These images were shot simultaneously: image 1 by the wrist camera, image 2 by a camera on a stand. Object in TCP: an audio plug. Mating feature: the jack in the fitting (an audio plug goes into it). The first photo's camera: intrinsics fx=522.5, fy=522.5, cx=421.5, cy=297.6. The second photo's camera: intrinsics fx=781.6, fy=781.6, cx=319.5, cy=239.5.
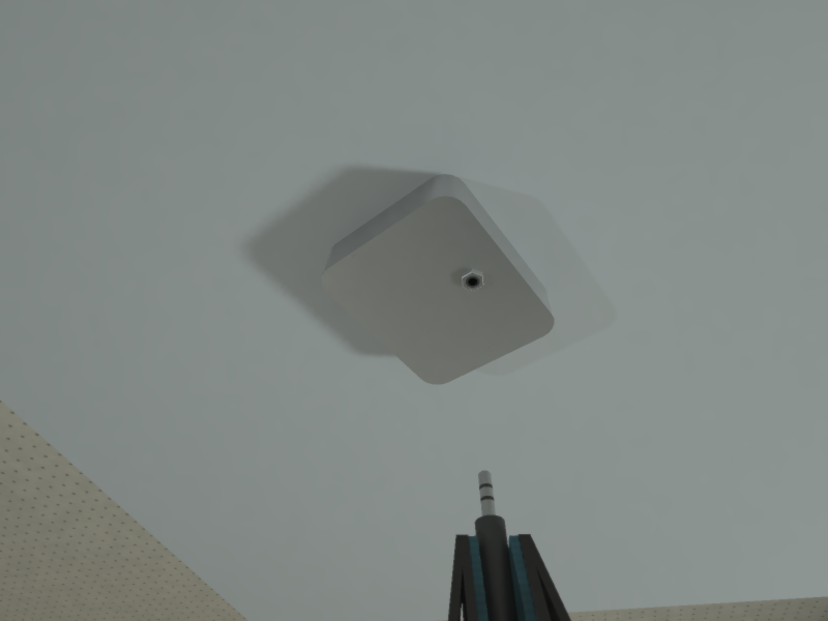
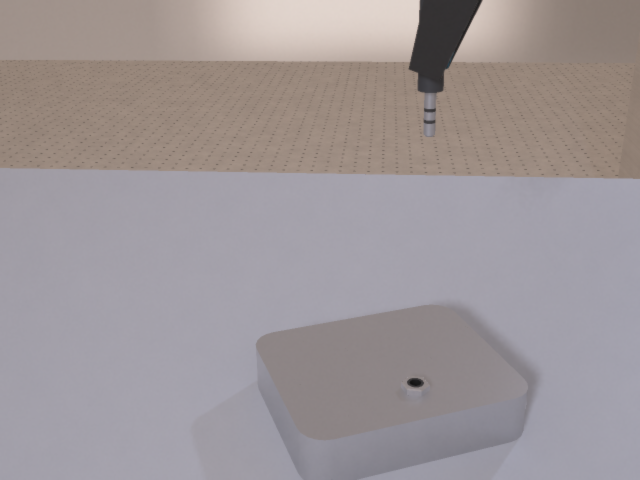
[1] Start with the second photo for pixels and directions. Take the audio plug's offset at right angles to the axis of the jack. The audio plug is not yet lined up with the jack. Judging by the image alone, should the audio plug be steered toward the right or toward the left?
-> Toward the left
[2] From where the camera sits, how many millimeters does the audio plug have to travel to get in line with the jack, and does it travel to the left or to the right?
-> 1 mm, to the left
